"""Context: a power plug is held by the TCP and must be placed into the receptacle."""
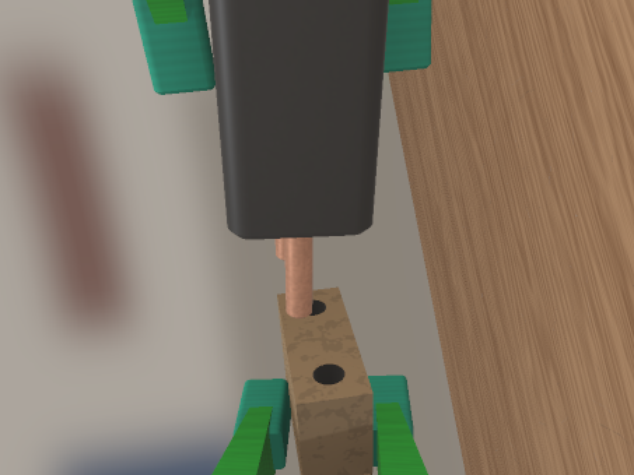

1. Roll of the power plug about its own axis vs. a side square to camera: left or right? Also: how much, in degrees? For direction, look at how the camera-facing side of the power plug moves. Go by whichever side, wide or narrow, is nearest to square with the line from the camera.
right, 6 degrees
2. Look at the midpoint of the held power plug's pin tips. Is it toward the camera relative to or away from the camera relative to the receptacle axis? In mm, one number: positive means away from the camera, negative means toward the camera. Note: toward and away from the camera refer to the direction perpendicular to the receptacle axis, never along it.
12.0
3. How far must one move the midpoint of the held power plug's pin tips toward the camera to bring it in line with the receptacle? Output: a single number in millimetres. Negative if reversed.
12.0
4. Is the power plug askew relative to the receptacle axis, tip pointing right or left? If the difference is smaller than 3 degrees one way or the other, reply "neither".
left
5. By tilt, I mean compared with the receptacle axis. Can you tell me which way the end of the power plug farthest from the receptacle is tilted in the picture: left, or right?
Right
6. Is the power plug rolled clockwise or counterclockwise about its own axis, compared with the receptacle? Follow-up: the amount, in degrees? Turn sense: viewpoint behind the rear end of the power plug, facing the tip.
0 degrees
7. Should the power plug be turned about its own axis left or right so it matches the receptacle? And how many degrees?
0 degrees
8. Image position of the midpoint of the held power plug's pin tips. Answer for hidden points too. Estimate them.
[292, 282]
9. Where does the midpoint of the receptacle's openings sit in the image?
[319, 338]
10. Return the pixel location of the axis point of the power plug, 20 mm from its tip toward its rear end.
[291, 176]
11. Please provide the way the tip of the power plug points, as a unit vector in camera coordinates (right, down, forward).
[-0.06, 0.80, 0.60]
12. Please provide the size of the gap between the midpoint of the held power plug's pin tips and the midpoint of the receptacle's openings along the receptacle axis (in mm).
3.9 mm
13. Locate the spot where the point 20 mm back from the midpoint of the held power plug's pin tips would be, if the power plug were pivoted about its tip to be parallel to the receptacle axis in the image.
[283, 176]
